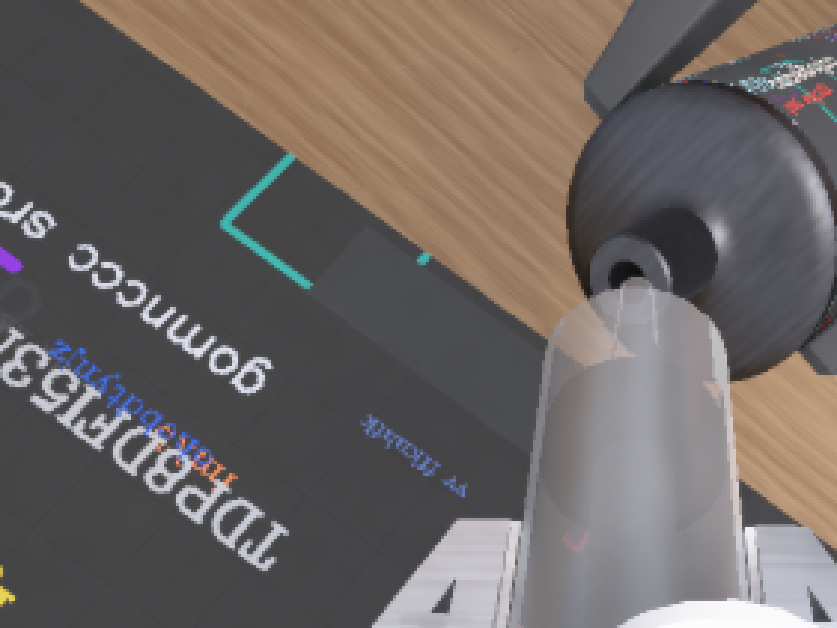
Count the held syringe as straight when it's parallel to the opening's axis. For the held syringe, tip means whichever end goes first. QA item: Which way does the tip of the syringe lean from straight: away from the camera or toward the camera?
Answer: The tip leans 18° away from the camera.
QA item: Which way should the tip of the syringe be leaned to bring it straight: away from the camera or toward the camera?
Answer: The tip should be leaned 18° toward the camera.
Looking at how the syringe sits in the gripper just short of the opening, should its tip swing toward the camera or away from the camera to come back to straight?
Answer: Its tip should swing 18° toward the camera.
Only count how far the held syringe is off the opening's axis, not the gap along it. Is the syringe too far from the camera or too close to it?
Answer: Too close to the camera, by 8.9 mm.
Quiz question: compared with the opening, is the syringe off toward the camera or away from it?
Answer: Toward it
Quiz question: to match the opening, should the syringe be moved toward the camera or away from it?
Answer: Away from it
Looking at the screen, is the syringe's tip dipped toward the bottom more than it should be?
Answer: No
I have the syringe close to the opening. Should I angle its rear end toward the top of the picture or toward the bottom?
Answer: Top
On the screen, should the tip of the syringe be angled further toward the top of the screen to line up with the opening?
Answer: No
